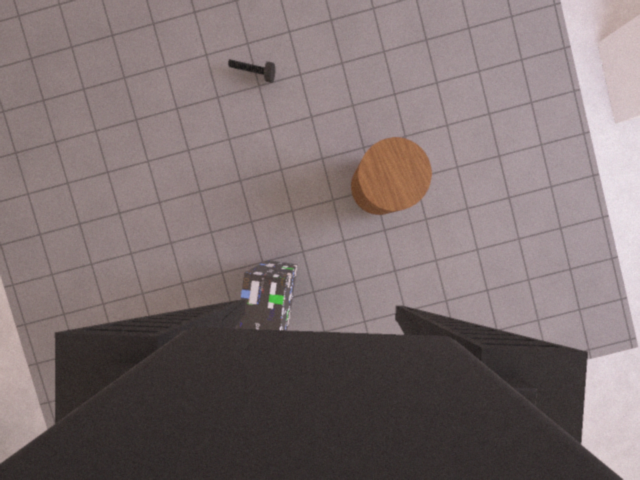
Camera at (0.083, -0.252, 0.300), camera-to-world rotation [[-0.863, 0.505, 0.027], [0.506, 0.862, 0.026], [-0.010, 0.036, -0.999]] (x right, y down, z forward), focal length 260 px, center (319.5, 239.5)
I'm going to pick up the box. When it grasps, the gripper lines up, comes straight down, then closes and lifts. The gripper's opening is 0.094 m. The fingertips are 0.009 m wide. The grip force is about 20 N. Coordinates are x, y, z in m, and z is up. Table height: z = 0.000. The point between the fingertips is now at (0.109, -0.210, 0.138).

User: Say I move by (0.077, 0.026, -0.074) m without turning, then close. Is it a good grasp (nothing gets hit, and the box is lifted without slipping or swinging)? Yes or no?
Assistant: Yes

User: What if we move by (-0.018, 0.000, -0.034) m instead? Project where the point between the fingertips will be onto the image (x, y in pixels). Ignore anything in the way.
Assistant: (341, 284)

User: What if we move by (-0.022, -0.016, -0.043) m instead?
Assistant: (334, 261)

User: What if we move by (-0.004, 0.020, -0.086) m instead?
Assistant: (334, 298)

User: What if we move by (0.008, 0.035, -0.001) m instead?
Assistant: (337, 361)
